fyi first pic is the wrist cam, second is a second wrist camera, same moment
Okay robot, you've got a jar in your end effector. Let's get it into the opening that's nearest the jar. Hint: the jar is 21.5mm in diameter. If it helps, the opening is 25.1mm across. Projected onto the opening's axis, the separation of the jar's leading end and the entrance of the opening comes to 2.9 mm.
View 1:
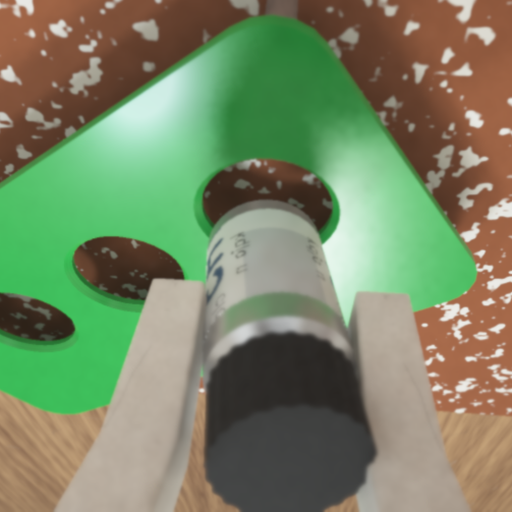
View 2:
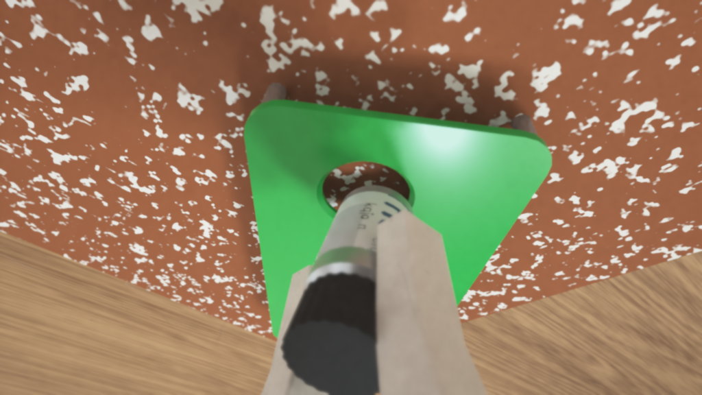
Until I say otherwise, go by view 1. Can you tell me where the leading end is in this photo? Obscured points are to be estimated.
[263, 244]

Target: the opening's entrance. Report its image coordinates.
[266, 214]

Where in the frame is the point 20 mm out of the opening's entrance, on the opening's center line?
[259, 302]

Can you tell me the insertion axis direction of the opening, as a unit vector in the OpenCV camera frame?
[0.07, -0.73, 0.68]

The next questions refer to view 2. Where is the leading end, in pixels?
[377, 215]

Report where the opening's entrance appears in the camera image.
[365, 197]

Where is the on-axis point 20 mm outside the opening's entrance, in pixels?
[360, 257]

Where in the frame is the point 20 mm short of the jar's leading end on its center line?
[364, 259]

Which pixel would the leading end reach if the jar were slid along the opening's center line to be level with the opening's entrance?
[377, 207]

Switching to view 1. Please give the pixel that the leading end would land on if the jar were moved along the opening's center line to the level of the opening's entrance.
[264, 232]

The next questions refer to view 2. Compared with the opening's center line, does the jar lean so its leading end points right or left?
right

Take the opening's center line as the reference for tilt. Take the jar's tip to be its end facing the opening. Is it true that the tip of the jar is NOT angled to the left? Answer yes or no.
yes

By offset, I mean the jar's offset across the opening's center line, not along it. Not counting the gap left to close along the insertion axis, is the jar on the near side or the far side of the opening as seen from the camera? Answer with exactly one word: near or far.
far

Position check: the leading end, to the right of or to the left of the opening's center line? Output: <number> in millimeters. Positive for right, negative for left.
4

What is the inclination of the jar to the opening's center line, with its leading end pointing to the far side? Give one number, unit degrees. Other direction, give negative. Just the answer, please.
17.1

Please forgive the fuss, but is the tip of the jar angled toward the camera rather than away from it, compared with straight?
No
